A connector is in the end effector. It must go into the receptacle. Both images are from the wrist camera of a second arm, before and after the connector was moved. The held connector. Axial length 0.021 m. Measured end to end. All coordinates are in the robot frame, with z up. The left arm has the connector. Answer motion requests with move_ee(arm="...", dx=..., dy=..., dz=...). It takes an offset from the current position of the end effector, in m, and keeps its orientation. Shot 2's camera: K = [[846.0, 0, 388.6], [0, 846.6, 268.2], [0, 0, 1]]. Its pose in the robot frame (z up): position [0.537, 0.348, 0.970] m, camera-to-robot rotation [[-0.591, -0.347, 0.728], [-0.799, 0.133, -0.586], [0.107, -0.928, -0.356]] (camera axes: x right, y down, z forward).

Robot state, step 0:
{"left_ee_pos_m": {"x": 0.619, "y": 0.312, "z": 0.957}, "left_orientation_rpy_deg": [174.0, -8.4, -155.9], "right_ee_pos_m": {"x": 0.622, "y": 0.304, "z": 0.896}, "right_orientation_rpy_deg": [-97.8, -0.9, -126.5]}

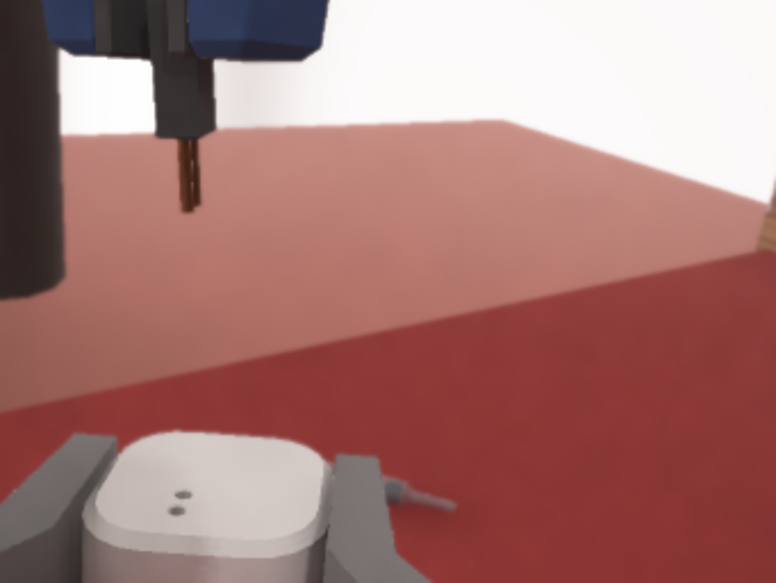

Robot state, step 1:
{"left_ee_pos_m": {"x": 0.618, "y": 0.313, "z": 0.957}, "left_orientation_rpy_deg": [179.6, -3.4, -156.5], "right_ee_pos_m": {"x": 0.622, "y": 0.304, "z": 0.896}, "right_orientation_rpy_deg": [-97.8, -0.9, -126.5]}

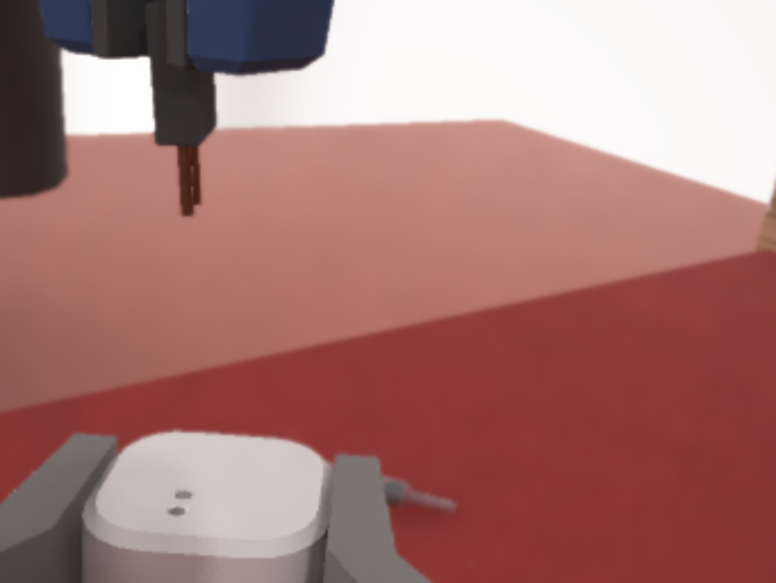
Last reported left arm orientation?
[179.6, -3.4, -156.5]
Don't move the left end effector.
move_ee(arm="left", dx=0.000, dy=0.000, dz=0.000)
